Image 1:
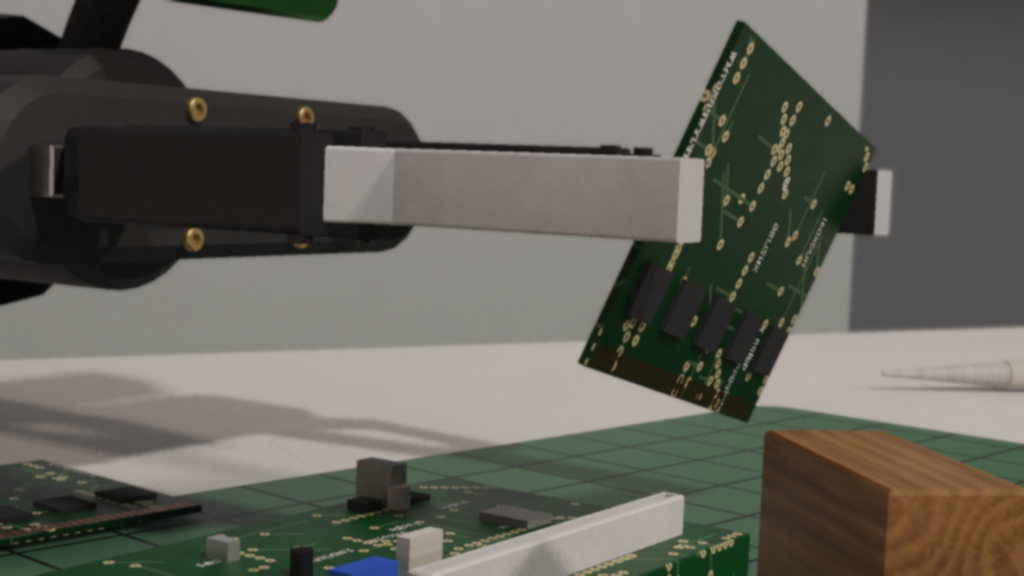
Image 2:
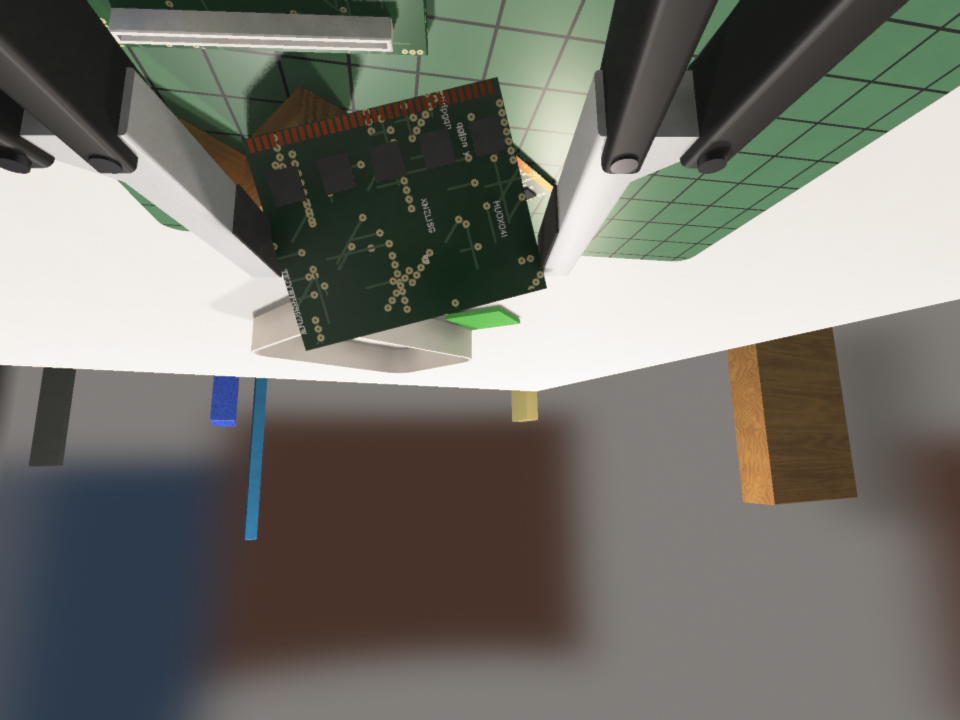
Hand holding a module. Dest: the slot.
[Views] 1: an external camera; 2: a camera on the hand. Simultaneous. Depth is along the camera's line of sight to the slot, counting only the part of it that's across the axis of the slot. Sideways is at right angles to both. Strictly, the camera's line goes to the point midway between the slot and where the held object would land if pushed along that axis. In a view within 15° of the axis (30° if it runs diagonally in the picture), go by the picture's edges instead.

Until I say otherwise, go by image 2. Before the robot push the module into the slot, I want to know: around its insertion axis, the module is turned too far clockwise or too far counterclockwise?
Too far counterclockwise

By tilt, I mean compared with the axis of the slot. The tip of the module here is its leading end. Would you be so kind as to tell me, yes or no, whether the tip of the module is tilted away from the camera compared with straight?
No

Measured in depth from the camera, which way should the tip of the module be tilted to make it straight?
Away from the camera
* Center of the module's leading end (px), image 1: x=671, y=396
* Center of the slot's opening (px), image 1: x=562, y=527
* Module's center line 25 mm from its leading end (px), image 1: x=732, y=266
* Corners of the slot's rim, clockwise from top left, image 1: x=424, y=567, x=662, y=494, x=672, y=496, x=435, y=570
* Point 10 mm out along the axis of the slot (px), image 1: x=565, y=466
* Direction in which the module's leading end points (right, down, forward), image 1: [-0.42, 0.91, 0.03]
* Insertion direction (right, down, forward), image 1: [-0.04, 1.00, 0.08]
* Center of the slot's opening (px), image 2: x=254, y=41
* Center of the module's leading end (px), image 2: x=370, y=108
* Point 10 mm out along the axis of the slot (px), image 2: x=252, y=74
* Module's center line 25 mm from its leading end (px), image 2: x=395, y=201
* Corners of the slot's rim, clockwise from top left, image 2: x=120, y=34, x=382, y=43, x=383, y=48, x=124, y=40
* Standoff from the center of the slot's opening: 18 mm
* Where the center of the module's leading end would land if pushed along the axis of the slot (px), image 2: x=372, y=50
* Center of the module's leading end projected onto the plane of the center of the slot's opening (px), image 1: x=666, y=499

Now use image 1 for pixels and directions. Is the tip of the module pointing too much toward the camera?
Yes

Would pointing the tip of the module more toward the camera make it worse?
Yes

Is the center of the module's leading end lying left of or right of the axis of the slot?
Right
